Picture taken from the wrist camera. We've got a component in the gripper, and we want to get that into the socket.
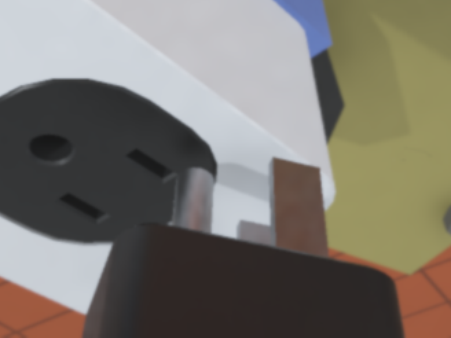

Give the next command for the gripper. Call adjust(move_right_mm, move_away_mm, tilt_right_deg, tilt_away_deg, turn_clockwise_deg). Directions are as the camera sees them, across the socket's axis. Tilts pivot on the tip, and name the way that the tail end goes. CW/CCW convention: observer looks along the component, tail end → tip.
adjust(-19.6, 0.5, 4, 4, 31)
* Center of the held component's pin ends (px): x=239, y=187
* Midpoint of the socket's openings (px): x=86, y=171
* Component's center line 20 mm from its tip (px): x=237, y=332
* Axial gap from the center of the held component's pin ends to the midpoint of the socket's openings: 3.1 mm
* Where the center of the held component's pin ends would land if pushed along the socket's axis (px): x=237, y=167
